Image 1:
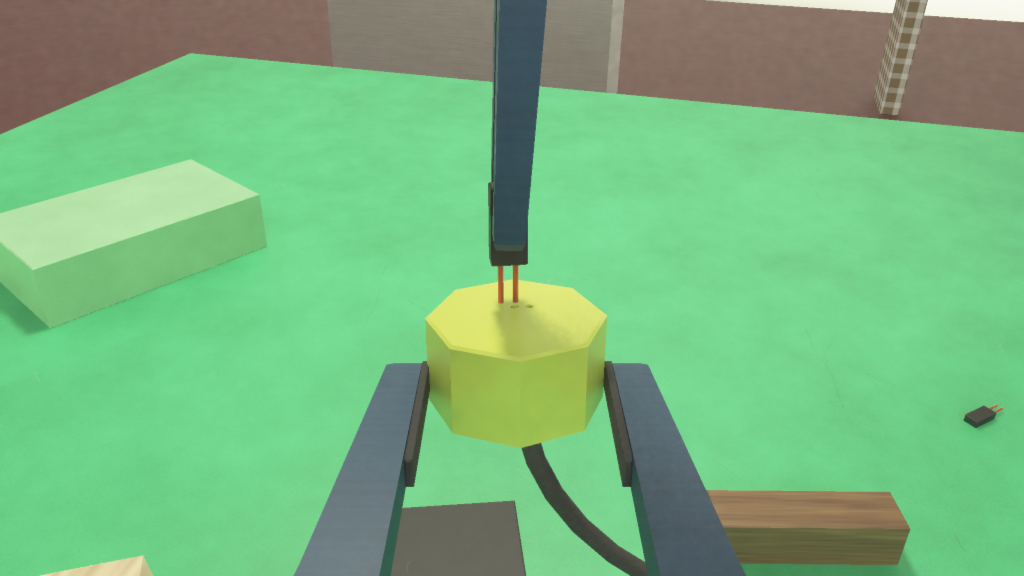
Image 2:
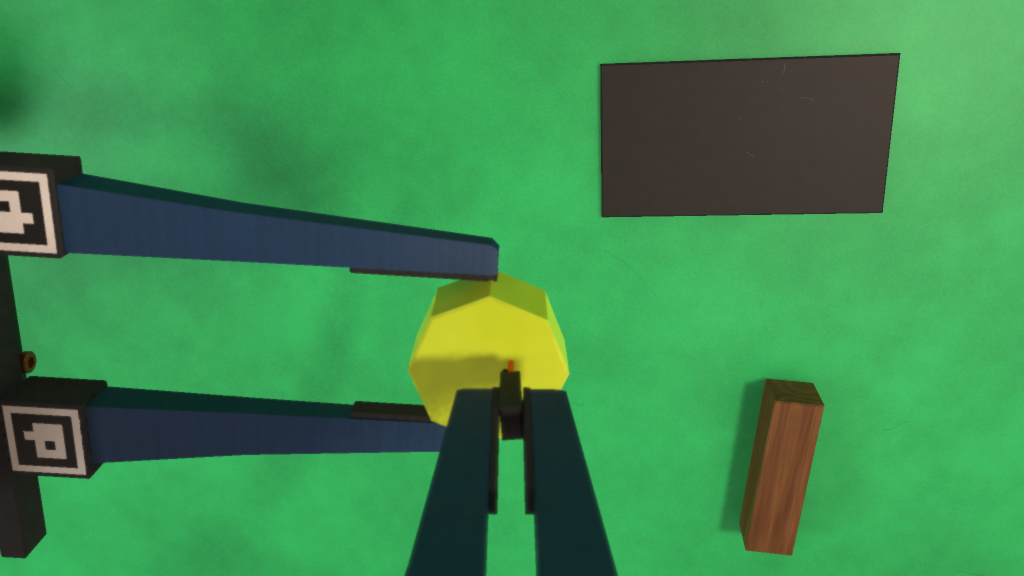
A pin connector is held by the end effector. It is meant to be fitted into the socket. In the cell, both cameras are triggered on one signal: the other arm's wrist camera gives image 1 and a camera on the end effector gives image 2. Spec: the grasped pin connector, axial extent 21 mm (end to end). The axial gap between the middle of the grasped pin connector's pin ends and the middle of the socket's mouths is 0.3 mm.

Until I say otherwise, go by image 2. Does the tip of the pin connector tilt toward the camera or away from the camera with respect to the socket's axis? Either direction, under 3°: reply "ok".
ok
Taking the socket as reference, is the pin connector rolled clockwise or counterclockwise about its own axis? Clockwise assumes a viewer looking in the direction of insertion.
counterclockwise
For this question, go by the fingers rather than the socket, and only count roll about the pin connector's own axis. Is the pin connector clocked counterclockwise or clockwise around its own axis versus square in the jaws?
counterclockwise
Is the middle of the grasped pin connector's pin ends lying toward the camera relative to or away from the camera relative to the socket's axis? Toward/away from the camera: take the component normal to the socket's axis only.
toward
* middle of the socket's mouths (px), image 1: (521, 306)
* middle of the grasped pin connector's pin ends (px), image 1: (508, 302)
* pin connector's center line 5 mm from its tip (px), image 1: (508, 275)
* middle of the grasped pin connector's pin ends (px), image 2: (511, 368)
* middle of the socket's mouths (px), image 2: (505, 378)
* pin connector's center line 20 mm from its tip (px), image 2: (511, 421)
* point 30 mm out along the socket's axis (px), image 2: (503, 465)
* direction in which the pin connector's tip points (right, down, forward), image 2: [0.00, -0.35, 0.94]
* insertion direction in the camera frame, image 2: [0.00, -0.35, 0.94]
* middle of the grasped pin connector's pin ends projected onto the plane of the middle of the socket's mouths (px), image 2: (511, 367)
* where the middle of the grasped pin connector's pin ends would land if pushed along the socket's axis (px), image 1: (508, 303)
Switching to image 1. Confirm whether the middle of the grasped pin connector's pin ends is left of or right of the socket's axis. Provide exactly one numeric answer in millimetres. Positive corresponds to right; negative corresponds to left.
-2.3
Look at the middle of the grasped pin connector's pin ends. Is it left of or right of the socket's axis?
left
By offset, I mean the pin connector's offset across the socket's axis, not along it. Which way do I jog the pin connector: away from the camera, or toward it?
toward
